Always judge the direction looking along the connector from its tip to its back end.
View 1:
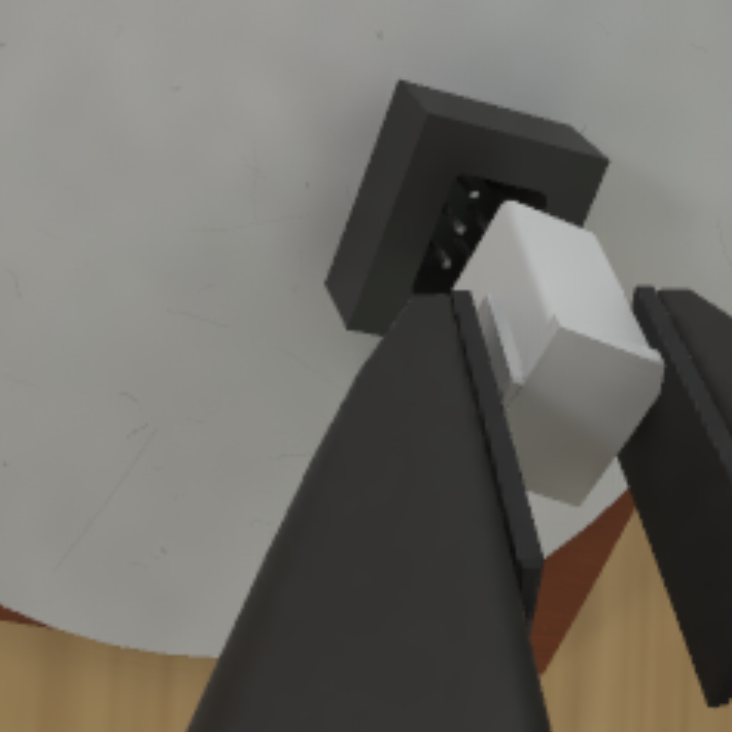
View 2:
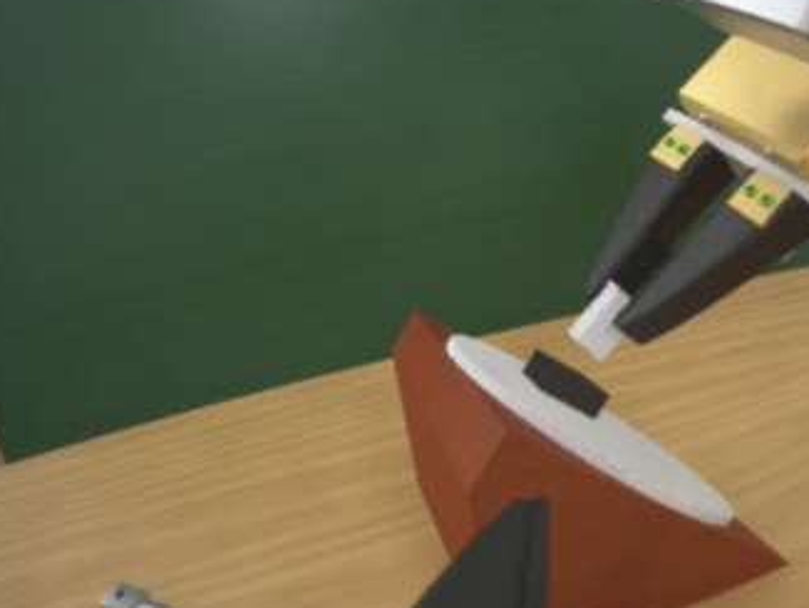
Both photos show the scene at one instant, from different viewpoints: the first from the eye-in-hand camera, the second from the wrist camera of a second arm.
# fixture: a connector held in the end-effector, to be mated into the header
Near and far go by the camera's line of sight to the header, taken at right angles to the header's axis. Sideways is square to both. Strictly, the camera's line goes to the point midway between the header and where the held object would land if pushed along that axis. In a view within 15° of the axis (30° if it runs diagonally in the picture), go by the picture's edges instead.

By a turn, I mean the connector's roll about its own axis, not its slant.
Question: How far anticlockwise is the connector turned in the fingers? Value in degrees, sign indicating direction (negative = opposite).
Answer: +24
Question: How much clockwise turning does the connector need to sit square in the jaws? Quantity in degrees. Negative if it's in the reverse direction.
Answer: +24
